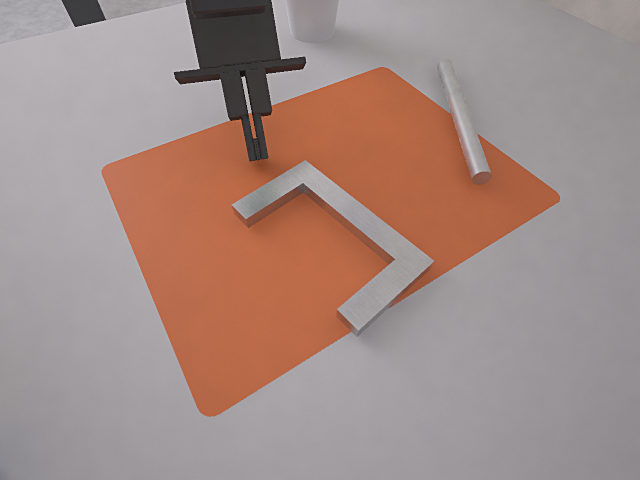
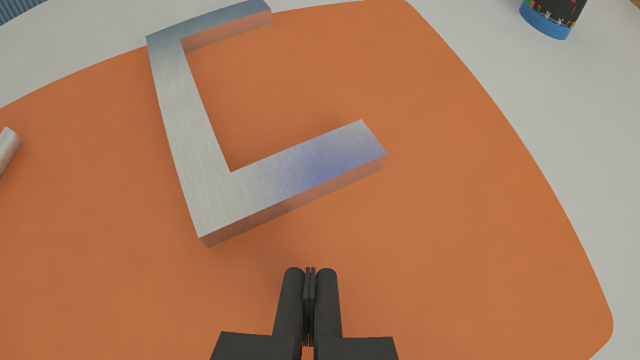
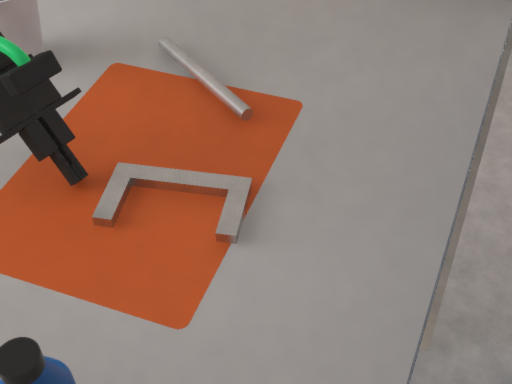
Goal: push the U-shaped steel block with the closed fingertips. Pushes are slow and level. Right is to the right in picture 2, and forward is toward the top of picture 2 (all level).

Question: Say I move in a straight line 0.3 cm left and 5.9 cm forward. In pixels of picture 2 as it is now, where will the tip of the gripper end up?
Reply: [304, 155]

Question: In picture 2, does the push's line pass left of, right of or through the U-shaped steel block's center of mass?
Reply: Right of it

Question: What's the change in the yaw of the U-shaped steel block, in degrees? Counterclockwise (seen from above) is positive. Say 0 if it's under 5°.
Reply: 8

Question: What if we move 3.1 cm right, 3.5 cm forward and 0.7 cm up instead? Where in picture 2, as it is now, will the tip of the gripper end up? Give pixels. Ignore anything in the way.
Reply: [390, 197]

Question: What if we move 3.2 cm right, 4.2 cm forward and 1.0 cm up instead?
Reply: [391, 178]
